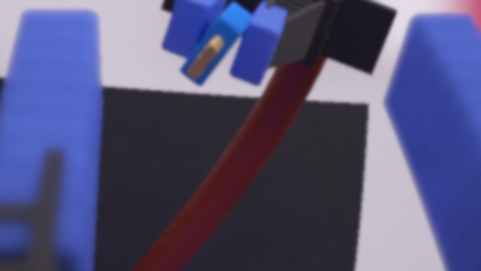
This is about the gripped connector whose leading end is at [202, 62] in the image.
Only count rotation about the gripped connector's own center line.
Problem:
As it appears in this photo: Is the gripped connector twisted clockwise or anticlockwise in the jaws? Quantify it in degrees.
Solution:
Clockwise, 17 degrees
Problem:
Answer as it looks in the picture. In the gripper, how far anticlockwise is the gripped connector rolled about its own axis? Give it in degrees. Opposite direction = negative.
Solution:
-17
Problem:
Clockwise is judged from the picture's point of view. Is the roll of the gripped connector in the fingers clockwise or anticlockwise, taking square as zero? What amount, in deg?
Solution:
Clockwise, 17 degrees
